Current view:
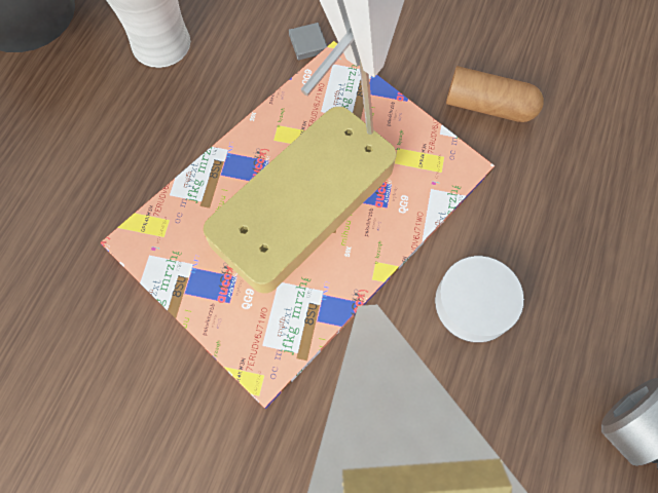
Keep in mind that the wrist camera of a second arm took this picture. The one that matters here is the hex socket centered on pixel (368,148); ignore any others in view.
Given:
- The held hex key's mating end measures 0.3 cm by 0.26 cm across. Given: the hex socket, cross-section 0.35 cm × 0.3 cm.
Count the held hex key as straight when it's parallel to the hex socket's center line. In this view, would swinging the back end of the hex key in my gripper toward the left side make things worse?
Yes
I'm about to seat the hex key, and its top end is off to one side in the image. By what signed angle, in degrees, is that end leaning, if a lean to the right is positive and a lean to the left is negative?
-5.7°
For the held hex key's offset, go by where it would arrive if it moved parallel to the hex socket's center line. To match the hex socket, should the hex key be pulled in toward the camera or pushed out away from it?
Pulled in
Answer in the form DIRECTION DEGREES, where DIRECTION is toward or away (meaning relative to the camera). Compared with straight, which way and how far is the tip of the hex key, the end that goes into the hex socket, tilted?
away 8.1
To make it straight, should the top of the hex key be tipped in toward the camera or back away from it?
It should be tipped 8.1 degrees back away from the camera.
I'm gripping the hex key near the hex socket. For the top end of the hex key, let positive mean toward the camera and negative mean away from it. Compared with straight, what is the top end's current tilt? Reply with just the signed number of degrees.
8.1
